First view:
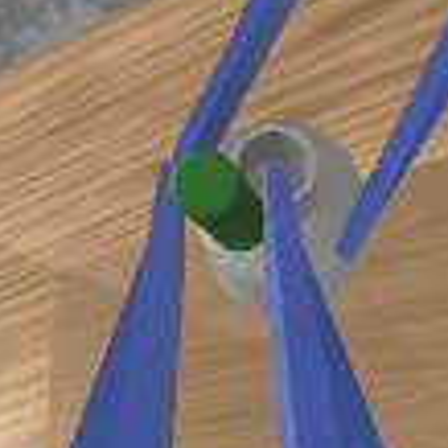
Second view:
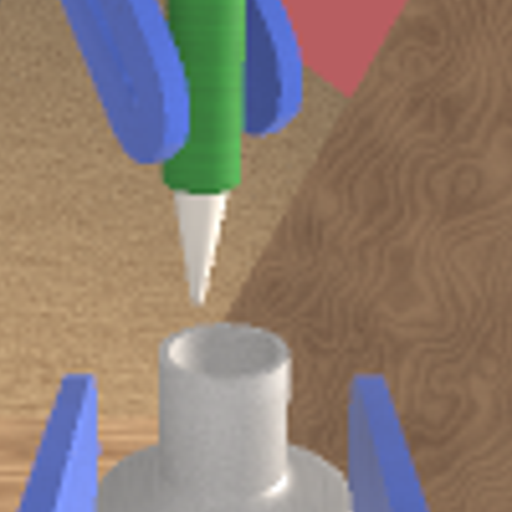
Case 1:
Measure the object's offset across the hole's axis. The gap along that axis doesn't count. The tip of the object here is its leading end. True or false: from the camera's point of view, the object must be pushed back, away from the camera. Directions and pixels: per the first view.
True
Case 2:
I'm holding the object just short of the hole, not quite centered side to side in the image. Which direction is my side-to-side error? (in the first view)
Leftward.
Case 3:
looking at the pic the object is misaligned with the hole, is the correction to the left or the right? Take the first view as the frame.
to the right
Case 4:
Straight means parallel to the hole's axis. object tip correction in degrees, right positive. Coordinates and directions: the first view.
-6
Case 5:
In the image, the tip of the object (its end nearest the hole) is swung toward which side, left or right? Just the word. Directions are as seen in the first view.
right
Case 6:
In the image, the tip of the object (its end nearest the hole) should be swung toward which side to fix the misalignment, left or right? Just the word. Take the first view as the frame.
left
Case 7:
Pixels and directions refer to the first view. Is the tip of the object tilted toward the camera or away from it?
away
